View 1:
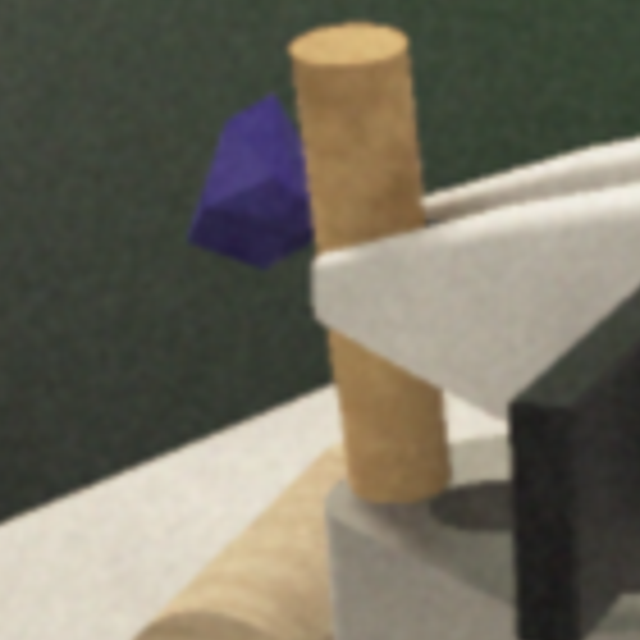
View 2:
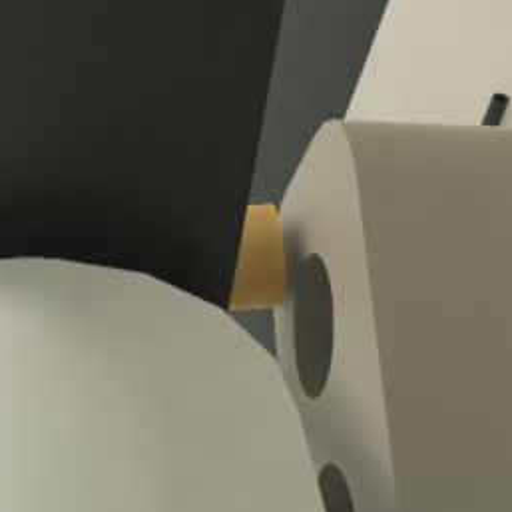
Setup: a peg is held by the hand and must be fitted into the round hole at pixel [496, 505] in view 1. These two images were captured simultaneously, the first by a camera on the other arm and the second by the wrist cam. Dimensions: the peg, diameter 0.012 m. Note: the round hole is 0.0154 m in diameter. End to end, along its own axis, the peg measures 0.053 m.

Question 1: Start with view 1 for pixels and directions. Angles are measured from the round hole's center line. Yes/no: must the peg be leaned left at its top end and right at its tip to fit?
no
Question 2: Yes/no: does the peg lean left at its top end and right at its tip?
yes
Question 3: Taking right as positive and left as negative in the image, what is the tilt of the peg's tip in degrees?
3°
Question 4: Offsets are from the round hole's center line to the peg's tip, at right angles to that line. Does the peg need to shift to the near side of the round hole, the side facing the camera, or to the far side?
near
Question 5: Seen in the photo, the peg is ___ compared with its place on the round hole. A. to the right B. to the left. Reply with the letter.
B
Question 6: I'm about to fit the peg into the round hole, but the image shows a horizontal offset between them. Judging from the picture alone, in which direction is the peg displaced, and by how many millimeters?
Left, 11 mm.
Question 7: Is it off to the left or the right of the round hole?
left
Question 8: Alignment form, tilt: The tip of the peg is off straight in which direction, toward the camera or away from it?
The tip is off straight by 7° away from the camera.
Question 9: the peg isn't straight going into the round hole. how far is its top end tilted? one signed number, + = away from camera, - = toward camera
-7°
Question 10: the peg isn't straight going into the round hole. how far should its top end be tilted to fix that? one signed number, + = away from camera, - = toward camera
+7°
